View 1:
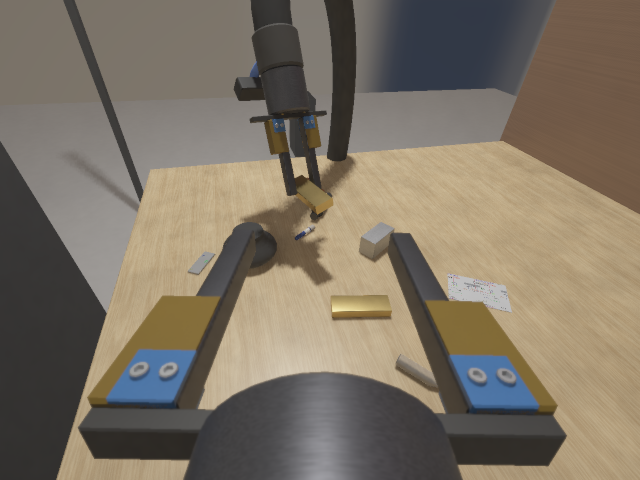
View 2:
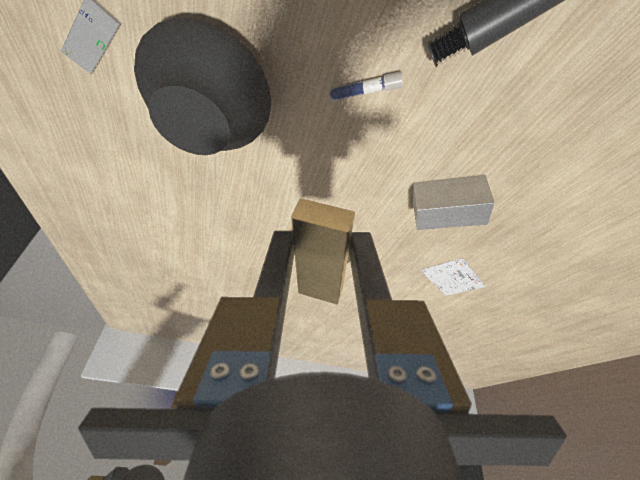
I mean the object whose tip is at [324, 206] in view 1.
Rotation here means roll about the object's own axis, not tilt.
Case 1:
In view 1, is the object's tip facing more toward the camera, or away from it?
toward
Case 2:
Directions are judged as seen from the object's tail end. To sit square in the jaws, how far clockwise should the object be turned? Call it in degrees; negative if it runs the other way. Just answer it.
-17
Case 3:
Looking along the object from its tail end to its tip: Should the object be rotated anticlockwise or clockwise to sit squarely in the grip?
anticlockwise
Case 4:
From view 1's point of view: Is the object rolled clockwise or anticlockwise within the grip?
anticlockwise
